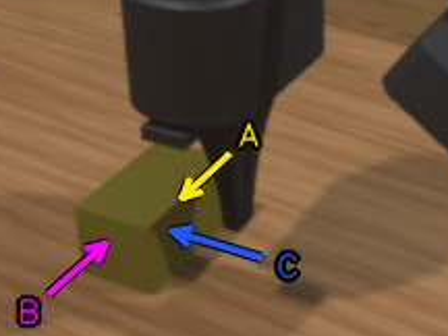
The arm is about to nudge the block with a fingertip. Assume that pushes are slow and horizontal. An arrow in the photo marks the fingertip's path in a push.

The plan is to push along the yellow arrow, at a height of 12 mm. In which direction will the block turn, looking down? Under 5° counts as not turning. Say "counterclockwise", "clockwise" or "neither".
neither
